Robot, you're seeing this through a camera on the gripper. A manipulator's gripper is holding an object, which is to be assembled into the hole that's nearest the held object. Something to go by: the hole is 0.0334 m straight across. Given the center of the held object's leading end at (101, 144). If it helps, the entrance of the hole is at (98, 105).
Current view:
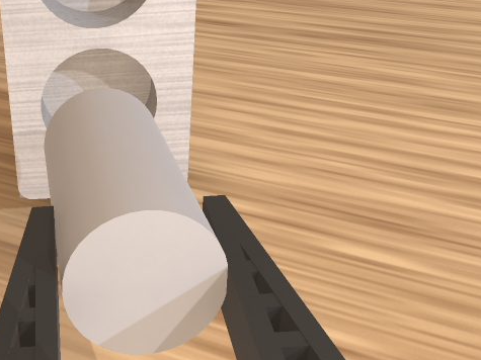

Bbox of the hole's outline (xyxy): [41, 48, 156, 157]
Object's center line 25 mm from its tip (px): (113, 183)
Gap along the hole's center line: 31.9 mm
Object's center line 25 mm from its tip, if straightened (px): (108, 193)

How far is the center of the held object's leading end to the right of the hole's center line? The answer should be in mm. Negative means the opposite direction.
-0.9

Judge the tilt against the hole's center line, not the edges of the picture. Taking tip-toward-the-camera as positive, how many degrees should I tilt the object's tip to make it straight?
5.2 degrees

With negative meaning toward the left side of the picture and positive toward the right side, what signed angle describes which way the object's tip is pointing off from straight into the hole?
-3.4°

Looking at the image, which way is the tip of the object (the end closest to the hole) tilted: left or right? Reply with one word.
left

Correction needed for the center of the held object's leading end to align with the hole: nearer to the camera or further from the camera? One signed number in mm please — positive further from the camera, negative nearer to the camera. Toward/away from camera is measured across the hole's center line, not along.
3.3

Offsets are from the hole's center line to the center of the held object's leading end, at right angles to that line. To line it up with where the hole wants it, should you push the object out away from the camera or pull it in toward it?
Push out
